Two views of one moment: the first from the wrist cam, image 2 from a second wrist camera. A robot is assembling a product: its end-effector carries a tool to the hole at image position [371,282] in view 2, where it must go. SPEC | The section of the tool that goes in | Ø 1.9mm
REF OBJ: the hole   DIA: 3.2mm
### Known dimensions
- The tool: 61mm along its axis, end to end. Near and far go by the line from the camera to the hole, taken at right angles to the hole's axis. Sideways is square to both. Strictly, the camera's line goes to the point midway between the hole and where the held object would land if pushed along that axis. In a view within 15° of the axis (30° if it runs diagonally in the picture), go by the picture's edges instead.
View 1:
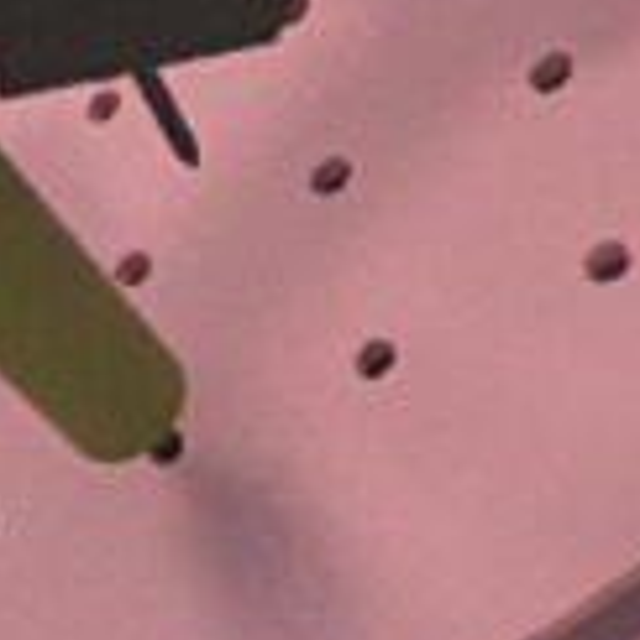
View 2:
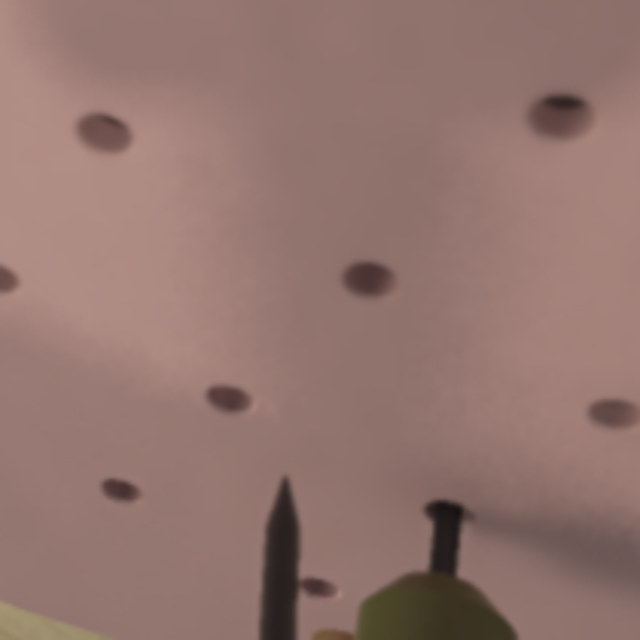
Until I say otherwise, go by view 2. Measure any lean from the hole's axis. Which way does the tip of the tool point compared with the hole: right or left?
Left

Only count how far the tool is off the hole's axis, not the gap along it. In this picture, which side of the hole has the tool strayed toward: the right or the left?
It has strayed toward the left.

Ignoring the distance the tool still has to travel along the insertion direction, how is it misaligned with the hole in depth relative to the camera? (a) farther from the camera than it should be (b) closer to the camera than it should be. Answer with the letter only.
a
